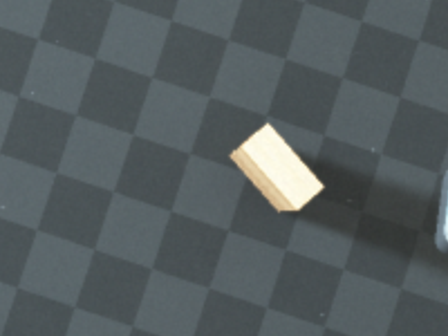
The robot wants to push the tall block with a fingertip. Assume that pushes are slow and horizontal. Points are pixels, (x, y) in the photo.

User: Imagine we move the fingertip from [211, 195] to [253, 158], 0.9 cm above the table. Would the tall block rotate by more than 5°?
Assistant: Yes.
